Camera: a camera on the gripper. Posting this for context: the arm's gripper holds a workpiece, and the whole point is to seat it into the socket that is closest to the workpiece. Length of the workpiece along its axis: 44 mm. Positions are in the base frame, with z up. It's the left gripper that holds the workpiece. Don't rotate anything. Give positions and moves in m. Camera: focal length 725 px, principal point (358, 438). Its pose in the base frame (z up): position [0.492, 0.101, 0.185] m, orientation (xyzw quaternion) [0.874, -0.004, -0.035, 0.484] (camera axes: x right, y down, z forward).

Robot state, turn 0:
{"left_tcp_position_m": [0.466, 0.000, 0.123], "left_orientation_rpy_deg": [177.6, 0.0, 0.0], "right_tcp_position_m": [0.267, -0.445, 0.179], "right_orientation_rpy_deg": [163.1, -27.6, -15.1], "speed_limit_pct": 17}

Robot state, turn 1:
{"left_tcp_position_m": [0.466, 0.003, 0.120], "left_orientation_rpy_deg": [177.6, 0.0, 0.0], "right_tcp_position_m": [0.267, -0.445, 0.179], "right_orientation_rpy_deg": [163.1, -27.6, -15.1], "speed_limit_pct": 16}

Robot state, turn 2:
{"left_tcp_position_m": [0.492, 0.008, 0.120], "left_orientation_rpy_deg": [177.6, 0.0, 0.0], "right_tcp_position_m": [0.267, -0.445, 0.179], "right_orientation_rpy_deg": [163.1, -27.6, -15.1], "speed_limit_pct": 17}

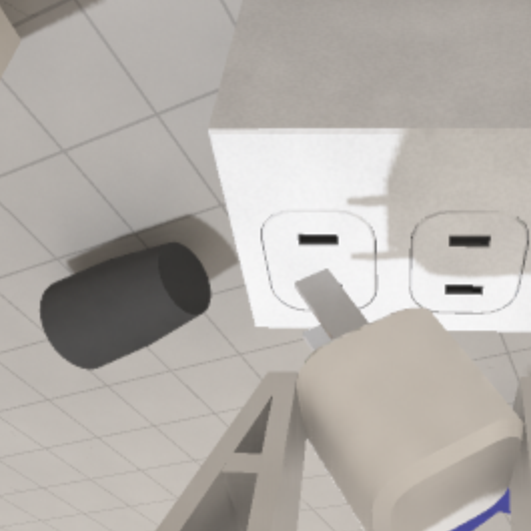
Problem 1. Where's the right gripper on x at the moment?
0.267
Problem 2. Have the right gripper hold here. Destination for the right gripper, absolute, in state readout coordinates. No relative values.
[0.267, -0.445, 0.179]
